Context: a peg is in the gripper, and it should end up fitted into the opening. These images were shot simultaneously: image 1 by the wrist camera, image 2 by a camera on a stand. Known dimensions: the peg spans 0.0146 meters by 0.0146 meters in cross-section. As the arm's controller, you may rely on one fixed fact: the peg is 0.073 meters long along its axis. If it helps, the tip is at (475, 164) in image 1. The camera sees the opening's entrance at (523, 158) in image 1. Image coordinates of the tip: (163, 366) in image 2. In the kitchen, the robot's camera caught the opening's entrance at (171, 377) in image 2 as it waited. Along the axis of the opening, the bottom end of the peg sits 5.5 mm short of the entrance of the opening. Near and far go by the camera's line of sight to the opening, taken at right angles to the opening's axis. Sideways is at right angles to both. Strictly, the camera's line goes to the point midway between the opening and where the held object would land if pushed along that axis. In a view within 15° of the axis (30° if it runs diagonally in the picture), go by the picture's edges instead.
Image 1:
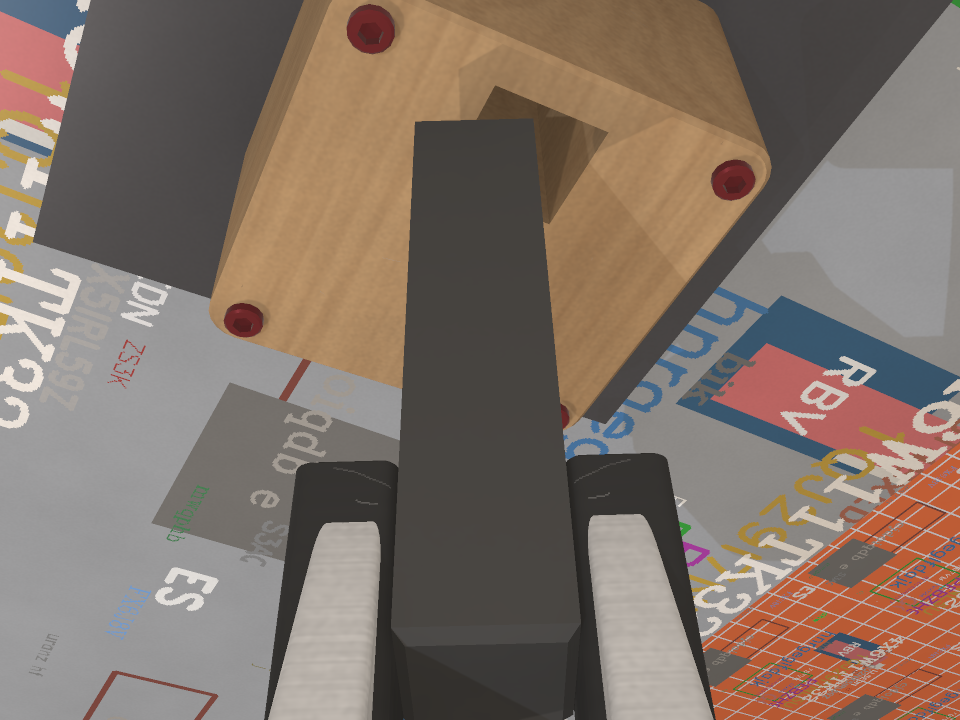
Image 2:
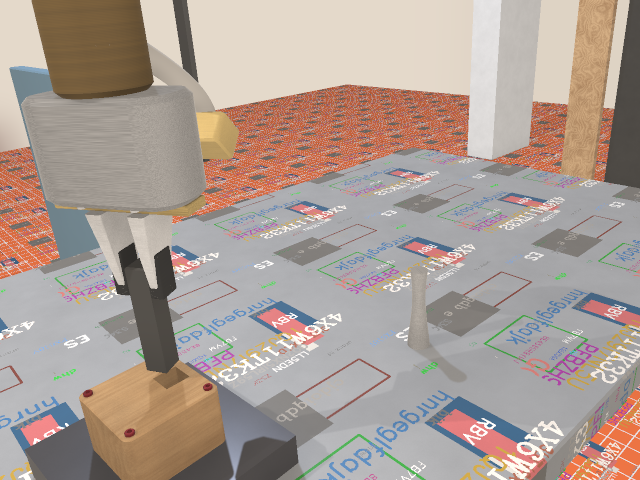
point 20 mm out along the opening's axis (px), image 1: (531, 252)
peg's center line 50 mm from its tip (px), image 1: (482, 463)
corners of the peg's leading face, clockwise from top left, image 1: (423, 123), (524, 121), (523, 203), (429, 205)
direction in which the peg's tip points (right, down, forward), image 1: [-0.02, -0.70, 0.71]
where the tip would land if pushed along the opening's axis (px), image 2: (164, 373)
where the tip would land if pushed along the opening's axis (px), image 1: (474, 140)
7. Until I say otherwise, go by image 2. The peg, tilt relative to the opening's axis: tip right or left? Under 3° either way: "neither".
neither
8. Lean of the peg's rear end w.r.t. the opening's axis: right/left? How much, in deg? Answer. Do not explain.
0°
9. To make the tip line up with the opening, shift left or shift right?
right
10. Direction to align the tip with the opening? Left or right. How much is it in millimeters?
right, 3.2 mm
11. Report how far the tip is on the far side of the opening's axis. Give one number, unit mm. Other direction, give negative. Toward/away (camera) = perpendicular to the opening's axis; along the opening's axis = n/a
6.4
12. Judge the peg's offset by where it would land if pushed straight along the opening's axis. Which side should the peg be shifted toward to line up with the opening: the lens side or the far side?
the lens side
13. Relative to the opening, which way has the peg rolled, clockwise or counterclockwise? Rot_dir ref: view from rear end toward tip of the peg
counterclockwise
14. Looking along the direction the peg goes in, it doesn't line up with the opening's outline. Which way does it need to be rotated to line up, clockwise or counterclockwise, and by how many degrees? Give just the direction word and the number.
clockwise 27
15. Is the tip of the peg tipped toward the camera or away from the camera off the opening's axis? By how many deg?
0°
